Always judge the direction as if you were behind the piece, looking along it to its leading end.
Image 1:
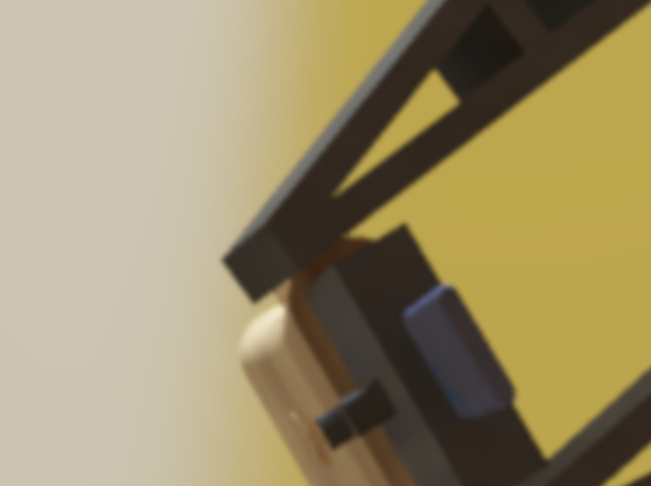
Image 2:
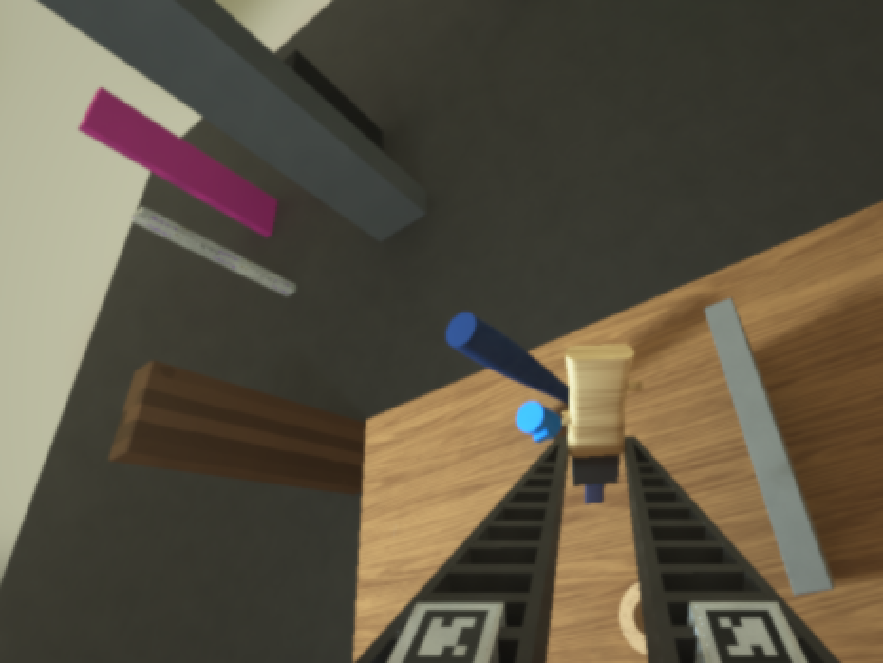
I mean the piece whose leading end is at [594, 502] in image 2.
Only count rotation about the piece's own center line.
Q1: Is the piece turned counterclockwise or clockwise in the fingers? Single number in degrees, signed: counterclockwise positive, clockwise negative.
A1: 7
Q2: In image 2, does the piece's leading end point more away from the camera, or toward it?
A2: Away
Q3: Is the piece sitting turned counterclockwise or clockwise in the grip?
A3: Counterclockwise
